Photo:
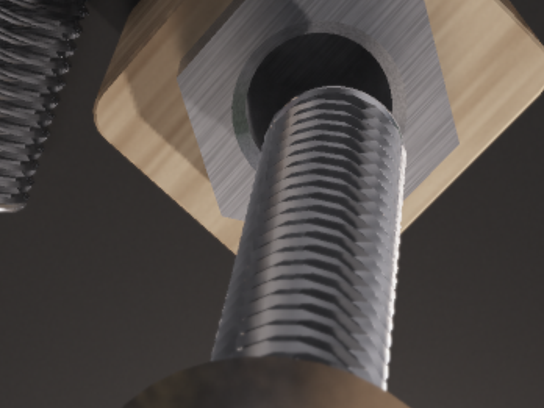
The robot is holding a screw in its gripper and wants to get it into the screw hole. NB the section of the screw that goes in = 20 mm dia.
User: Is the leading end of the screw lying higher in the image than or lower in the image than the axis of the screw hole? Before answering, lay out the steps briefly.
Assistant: Tip at [335, 150], screw hole at [319, 111]
Gap along the axis ≈ 8.2 mm
Pushed straight in, it lands at [333, 135]
Its miss has a component of 24.2 px down in the image
Scale that way ≈ 7.06 px/mm
Offset = 24.2 / 7.06 = 3.4 mm
Answer: Lower
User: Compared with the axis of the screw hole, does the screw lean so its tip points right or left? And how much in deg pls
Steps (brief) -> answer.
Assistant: Tip at [335, 150]
50 mm back along its center line: [303, 343]
If it were straight, that would be at [353, 270]
The difference has a component of 47.7 px left
At about 8.88 px/mm, that's 47.7 / 8.88 = 5.4 mm
Its rear end leans asin(5.4 / 50) = 6° that way, so its tip points right
Answer: Right, 6°
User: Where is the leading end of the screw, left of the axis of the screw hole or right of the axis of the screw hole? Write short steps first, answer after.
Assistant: Tip at [335, 150], screw hole at [319, 111]
Gap along the axis ≈ 8.2 mm
Pushed straight in, it lands at [333, 135]
Its miss has a component of 14.1 px right
Scale that way ≈ 7.01 px/mm
Offset = 14.1 / 7.01 = 2.0 mm
Answer: Right
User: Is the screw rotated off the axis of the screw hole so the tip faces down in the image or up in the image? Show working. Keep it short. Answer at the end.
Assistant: Tip at [335, 150]
50 mm back along its center line: [303, 343]
If it were straight, that would be at [353, 270]
The difference has a component of 75.7 px down in the image
At about 8.44 px/mm, that's 75.7 / 8.44 = 9.0 mm
Its rear end leans asin(9.0 / 50) = 10° that way, so its tip points up in the image
Answer: Up
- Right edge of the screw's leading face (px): [400, 154]
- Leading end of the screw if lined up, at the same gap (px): [321, 126]
